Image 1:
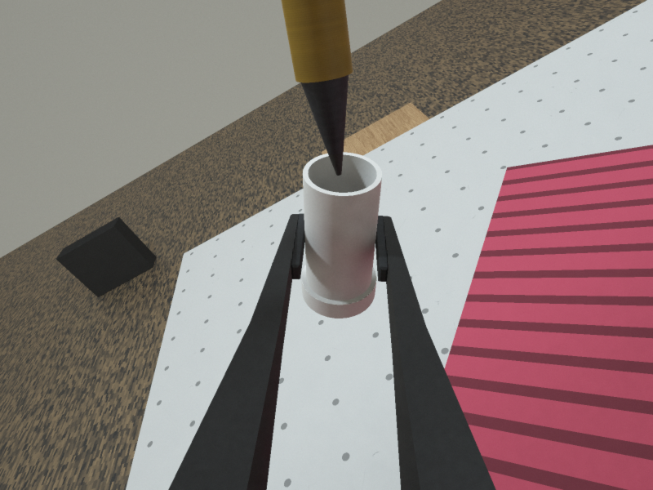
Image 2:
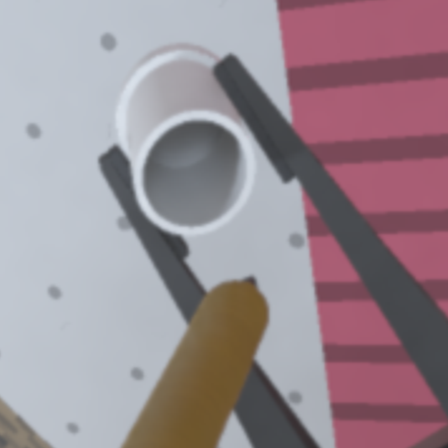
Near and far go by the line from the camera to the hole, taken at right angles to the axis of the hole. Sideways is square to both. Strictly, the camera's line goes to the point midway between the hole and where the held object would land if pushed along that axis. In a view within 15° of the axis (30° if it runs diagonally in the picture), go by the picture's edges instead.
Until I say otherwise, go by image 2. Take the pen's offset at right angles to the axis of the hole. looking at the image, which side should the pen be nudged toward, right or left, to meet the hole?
left
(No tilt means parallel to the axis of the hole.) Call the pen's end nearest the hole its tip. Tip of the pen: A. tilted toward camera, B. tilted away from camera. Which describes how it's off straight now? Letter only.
B
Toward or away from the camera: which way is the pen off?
Away from the camera
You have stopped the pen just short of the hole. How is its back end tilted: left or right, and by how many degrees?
Left, 12°
